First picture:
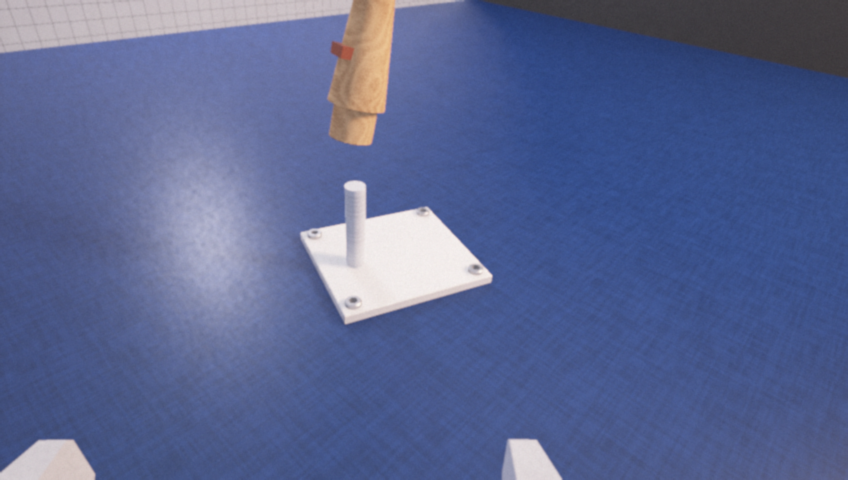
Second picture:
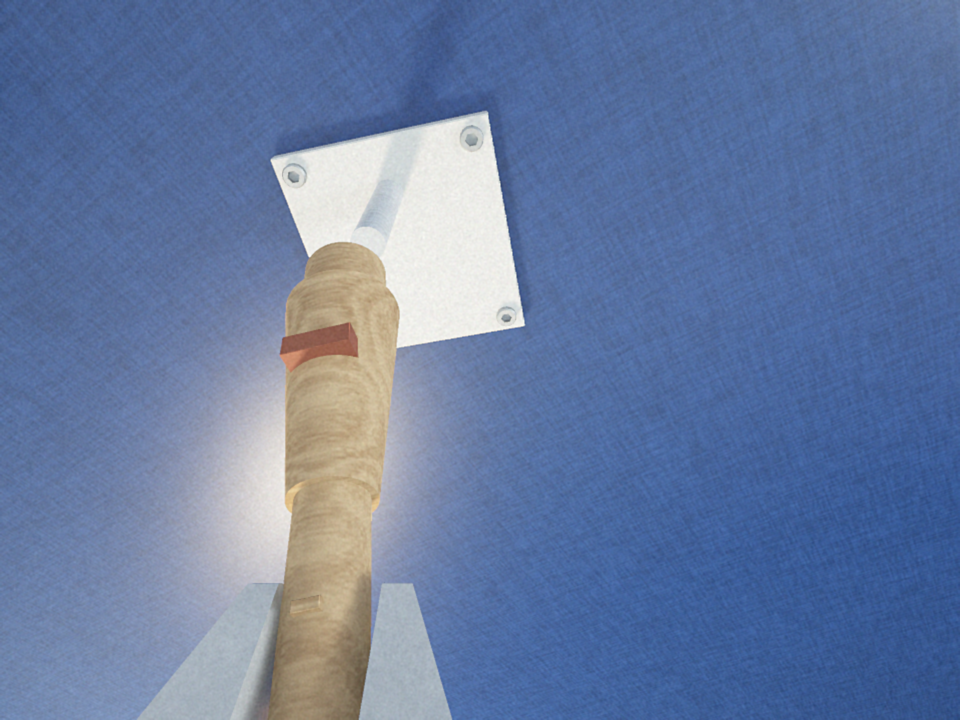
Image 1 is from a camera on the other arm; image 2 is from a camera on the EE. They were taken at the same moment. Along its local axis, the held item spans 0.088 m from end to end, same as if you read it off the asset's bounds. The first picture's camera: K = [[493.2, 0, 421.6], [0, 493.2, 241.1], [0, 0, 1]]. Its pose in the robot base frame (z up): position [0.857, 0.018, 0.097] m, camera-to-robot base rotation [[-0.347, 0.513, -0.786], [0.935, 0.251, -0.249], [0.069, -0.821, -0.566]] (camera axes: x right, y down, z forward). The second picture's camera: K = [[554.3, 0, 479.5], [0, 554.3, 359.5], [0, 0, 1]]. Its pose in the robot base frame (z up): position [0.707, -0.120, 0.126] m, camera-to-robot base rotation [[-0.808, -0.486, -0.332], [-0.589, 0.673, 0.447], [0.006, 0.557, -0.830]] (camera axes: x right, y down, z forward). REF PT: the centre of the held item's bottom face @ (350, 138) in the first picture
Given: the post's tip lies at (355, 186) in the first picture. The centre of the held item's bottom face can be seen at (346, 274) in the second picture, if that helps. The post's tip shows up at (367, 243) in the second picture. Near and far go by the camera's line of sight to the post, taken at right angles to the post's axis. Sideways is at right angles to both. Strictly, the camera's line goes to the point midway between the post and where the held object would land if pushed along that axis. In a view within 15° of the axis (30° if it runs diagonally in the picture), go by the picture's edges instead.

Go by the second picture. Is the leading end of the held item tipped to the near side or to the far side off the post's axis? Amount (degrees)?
7° to the near side
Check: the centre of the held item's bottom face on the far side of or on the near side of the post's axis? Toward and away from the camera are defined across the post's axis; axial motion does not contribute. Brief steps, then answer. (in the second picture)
The second picture: leading end at (346, 274), post at (367, 243)
The first picture: leading end at (350, 138), post at (355, 186)
Let g be the gap along the axis, d the offset away from the second picture's camera, and s the offset to the right in the second picture
s ≈ -1.6 mm
In the second picture it looks 7.5 mm out along the axis: 0.41 g + 0.91 d + 0.01 s = 7.5
In the first picture it looks 17.6 mm out along the axis: 0.88 g - 0.15 d + 0.45 s = 17.6
Solving: g = 20.6 mm, d = -1.0 mm
=> Near side
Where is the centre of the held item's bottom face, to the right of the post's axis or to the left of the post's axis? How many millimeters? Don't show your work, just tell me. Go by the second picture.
1.6 mm left
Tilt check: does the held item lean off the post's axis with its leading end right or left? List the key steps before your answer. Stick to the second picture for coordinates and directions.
Leading end at (346, 274)
50 mm back along its center line: (334, 482)
If it were straight, that would be at (273, 436)
The difference has a component of 76.2 px right
At about 7.43 px/mm, that's 76.2 / 7.43 = 10.3 mm
Its rear end leans asin(10.3 / 50) = 12° that way, so its leading end points left
=> Left
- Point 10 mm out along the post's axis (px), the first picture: (354, 163)
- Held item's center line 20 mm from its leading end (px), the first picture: (359, 85)
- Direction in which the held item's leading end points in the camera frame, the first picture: [-0.23, 0.89, 0.40]
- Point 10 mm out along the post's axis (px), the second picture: (360, 260)
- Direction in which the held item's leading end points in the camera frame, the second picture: [-0.13, -0.71, 0.69]
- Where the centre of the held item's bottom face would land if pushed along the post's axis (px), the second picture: (363, 236)
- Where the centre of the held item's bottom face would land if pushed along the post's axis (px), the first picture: (351, 187)
